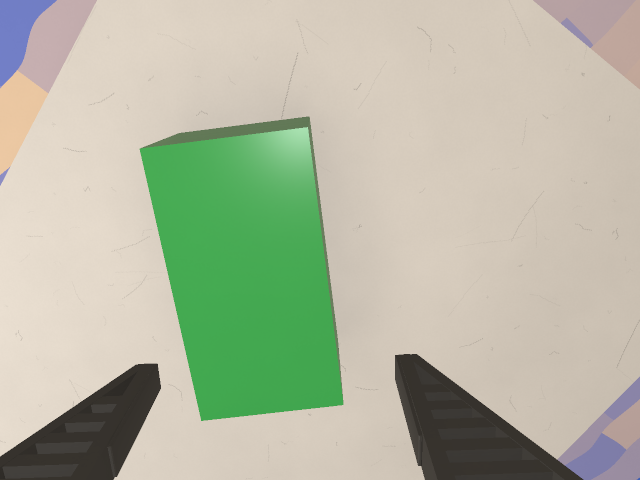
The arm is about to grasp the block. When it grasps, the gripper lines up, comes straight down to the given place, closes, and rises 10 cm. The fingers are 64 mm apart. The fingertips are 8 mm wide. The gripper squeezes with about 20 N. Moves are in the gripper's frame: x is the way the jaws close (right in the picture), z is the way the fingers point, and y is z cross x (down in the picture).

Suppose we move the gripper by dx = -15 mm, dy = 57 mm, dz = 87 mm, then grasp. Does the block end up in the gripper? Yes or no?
No

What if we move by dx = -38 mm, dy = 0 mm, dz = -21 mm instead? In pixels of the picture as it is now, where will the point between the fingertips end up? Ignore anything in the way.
(107, 423)

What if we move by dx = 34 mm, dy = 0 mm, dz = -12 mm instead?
(411, 391)

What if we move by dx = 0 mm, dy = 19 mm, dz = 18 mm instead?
(285, 393)

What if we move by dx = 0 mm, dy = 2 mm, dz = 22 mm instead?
(282, 340)
